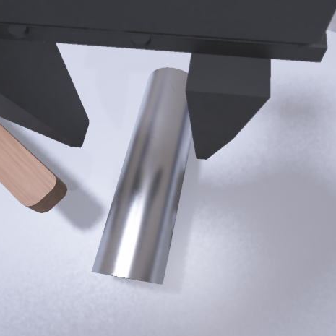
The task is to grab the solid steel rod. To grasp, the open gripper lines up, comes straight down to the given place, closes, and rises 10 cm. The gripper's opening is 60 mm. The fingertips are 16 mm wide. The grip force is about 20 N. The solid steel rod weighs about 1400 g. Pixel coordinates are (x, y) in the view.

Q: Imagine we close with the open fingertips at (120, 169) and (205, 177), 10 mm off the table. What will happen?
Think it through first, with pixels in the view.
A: Way in: clear.
The fingers overlap it by 31 mm from their tips.
Width at the pads: 40 mm
Once gripped, the pads press on it head-on.
Weight: about 1400 g
Center of mass: (154, 169), 2 mm horizontally from the middle of where it's gripped
The pads can hold that.
Answer: It's held firmly, and lifts cleanly.
